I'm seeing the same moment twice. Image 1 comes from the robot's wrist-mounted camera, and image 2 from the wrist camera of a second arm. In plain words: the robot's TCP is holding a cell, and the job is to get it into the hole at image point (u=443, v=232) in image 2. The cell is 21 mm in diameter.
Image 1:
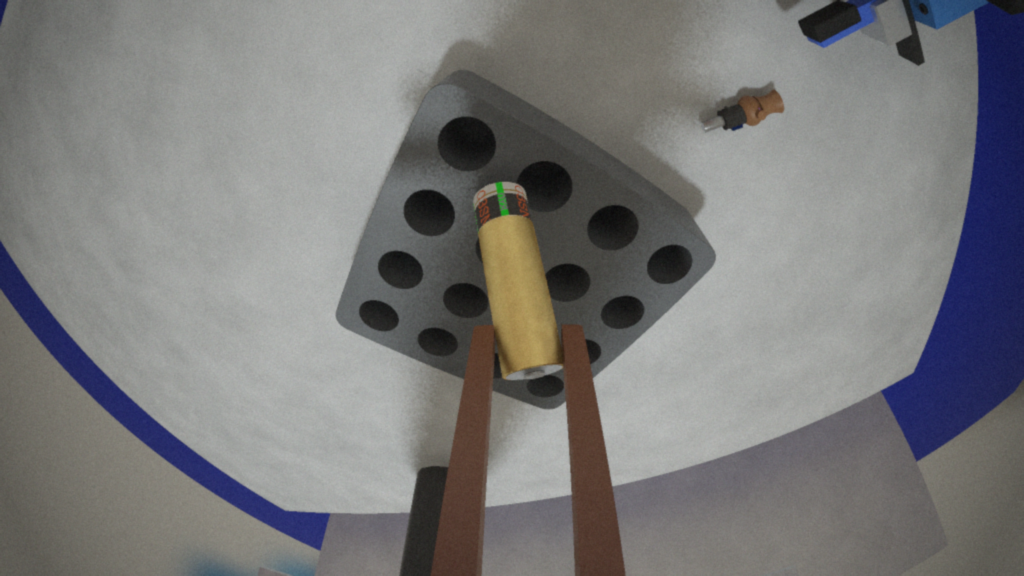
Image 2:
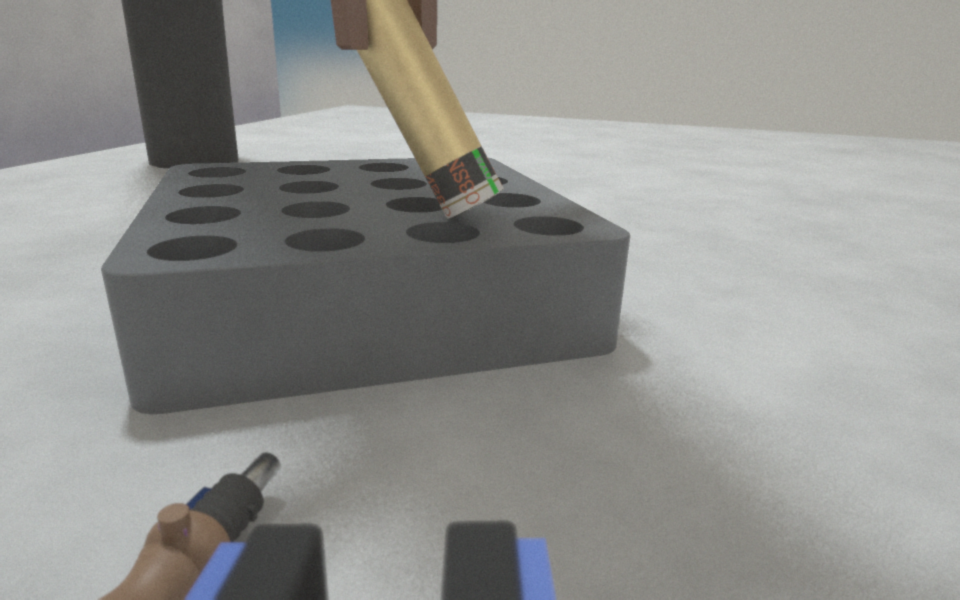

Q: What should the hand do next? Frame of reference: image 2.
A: Tilt the cell's back end 29 degrees right and 11 degrees closer to the camera, pivoting on its tip. Move the cell 10.3 mm left and 14.9 mm closer to the camera. Then slide it straight in.
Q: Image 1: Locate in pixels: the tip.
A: (499, 197)
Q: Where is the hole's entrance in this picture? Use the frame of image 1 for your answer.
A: (544, 187)
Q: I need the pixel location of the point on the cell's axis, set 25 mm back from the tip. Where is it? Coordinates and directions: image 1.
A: (510, 252)
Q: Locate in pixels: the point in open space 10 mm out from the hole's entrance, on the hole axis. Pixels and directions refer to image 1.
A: (545, 197)
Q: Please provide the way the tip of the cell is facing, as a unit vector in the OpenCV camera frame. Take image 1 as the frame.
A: [-0.18, -0.91, 0.38]
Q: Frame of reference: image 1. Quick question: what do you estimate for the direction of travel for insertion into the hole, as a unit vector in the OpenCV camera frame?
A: [0.04, -0.62, 0.78]
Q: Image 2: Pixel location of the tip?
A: (475, 204)
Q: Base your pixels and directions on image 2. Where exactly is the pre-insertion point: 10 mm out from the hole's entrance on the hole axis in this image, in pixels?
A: (443, 200)
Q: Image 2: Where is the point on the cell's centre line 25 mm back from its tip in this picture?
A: (439, 135)
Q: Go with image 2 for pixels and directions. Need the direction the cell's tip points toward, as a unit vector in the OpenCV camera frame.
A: [0.47, 0.86, 0.19]
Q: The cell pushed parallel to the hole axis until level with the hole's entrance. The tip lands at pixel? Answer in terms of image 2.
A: (475, 219)
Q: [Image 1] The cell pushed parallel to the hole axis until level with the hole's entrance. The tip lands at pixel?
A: (500, 192)
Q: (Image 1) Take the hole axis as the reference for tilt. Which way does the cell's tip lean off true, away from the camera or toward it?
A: Toward
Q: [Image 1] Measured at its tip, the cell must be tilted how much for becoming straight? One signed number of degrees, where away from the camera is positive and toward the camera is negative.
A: +29°
